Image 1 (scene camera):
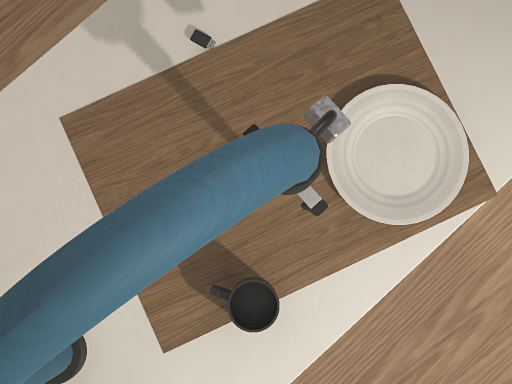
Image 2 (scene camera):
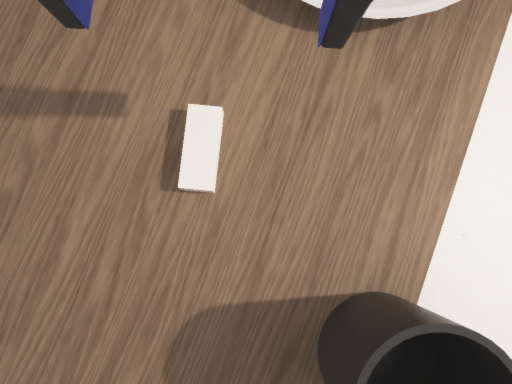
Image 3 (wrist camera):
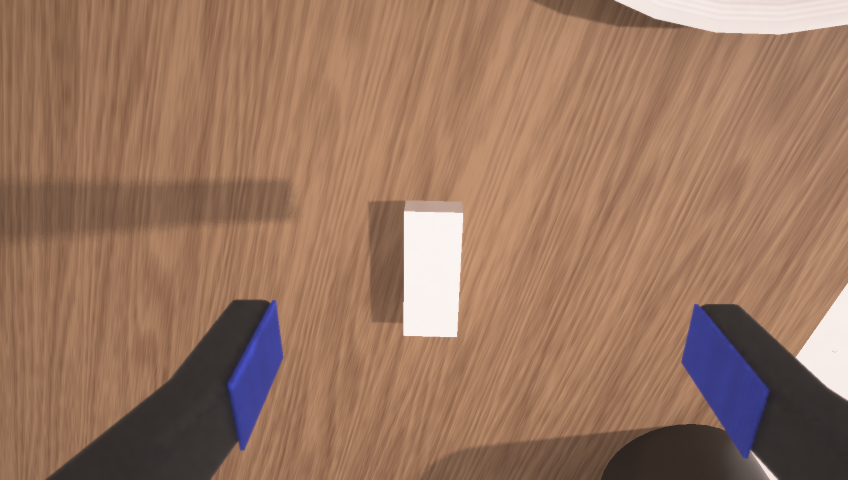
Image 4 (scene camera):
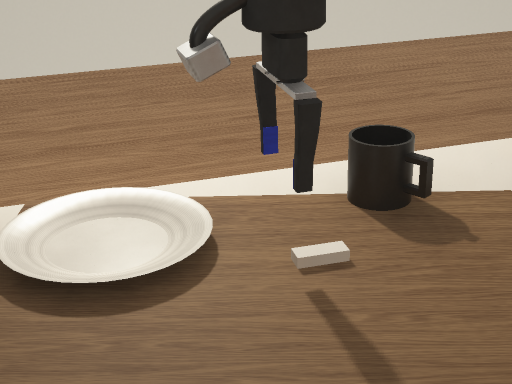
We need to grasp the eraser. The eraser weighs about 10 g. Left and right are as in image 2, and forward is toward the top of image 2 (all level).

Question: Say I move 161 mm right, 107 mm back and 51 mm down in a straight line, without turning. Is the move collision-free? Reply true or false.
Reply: true
